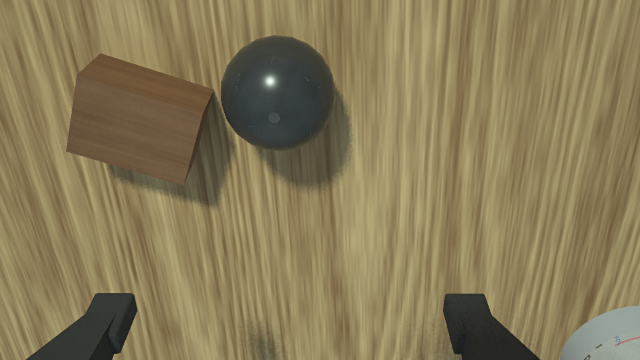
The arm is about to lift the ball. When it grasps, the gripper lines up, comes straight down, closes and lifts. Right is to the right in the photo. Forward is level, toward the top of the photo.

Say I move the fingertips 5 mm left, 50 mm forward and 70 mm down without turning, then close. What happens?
It slips out as the fingers close.
